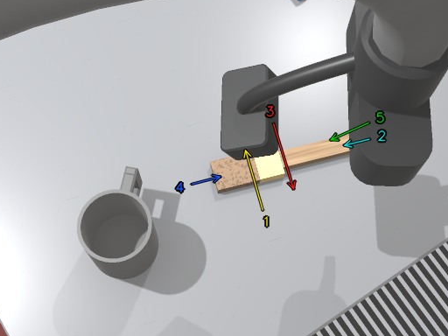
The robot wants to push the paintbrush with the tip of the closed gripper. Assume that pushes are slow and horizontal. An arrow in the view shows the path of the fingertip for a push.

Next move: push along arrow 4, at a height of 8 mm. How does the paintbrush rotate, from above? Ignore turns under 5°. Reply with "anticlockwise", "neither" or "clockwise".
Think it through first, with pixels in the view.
The push goes from (191, 184) to (219, 176).
In the view, it goes mostly right.
The center of mass is at (277, 161).
The push's line passes through the center of mass.
Pushing right, through the center of mass, slides it with almost no turn.
Answer: neither
